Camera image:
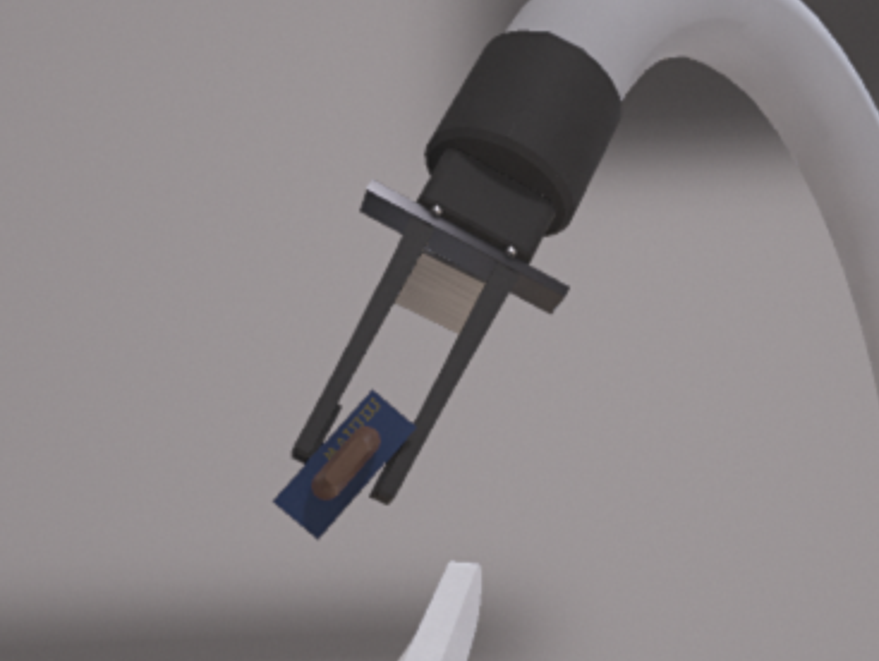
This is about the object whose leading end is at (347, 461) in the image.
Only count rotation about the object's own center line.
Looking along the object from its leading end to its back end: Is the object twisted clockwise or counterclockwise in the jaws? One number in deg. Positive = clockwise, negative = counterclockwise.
13
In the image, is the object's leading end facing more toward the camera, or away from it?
Toward
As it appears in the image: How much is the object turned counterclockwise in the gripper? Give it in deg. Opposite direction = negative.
-13
